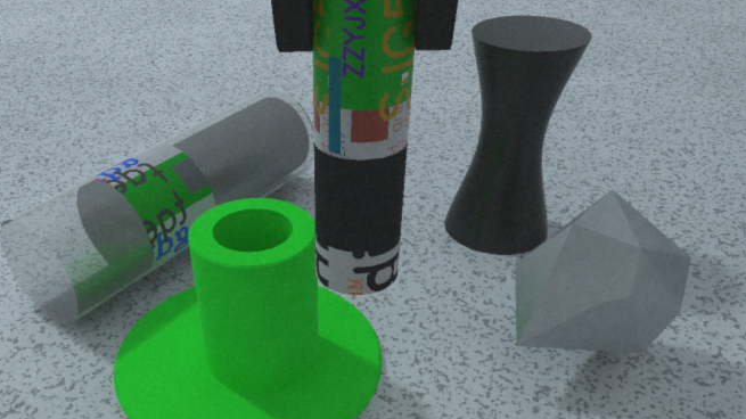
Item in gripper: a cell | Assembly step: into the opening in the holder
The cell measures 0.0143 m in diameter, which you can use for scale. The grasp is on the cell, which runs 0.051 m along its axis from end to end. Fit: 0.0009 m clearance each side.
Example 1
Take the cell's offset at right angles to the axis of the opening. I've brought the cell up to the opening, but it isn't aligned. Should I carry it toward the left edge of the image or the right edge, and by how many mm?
The left edge, 19.2 mm
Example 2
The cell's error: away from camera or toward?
Toward the camera.
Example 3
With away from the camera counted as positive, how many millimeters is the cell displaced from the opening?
-19.7 mm
